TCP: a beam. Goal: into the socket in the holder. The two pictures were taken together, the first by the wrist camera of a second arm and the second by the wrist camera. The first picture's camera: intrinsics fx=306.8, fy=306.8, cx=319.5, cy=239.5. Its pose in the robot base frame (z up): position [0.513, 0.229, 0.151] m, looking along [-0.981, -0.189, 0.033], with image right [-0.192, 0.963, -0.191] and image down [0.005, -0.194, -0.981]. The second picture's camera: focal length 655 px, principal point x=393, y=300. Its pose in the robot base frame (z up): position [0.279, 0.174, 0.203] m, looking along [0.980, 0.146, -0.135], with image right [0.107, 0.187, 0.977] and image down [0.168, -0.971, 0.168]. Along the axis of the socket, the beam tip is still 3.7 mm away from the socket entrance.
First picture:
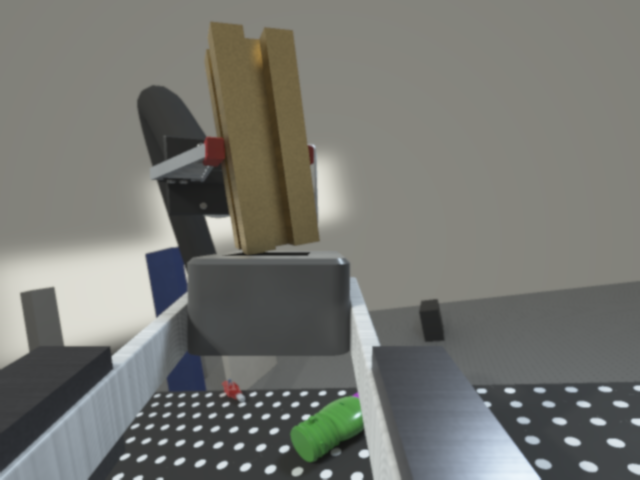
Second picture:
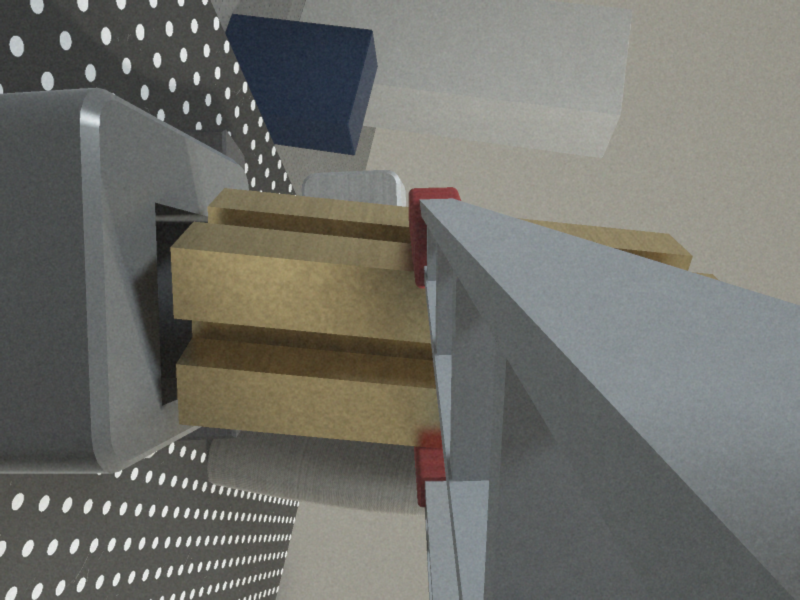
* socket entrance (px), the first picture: x=271, y=253
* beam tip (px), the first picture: x=275, y=244
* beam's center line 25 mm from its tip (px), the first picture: x=266, y=187
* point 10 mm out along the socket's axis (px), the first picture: x=271, y=229
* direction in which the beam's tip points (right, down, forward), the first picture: [0.13, 0.98, 0.13]
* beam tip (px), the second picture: x=203, y=298
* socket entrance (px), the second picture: x=199, y=301
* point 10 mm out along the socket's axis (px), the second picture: x=252, y=300
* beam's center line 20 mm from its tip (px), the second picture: x=321, y=310
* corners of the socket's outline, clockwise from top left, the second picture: x=154, y=202, x=227, y=221, x=232, y=377, x=162, y=405
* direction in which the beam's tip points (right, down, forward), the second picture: [-0.99, -0.10, -0.03]
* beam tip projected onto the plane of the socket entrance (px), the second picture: x=182, y=299
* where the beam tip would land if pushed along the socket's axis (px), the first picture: x=275, y=253

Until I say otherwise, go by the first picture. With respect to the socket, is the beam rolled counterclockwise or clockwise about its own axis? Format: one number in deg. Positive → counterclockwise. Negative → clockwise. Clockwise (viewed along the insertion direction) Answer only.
24

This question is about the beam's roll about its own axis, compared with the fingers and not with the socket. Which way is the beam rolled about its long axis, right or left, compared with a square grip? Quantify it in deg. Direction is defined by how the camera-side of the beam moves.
0°

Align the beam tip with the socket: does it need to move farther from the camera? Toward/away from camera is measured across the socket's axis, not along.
no

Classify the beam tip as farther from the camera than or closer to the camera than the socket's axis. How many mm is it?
6.9 mm farther

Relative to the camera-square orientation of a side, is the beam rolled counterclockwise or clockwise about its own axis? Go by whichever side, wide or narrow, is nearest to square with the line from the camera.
counterclockwise

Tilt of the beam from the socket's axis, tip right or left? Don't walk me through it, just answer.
right

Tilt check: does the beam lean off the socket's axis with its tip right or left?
right

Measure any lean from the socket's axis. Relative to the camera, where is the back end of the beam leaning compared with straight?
Toward the camera

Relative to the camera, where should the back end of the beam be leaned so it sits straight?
Away from the camera

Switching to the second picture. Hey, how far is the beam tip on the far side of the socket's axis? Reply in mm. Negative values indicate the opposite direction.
-7.1

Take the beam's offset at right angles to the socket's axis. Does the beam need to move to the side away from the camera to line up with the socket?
Yes
